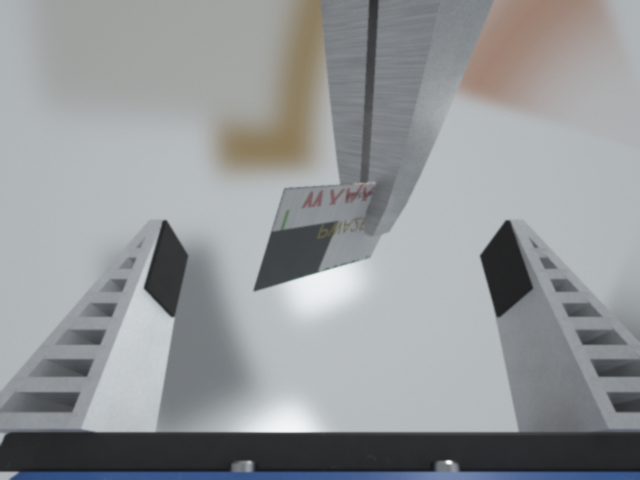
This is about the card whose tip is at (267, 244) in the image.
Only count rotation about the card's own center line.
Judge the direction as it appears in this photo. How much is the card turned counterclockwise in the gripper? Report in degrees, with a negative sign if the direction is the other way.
-19
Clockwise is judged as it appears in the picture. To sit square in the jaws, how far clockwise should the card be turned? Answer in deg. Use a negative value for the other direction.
-19
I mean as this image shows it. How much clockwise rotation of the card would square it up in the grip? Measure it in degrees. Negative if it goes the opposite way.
-19
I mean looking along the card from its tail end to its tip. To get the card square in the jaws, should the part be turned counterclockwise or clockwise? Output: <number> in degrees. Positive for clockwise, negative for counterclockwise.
19
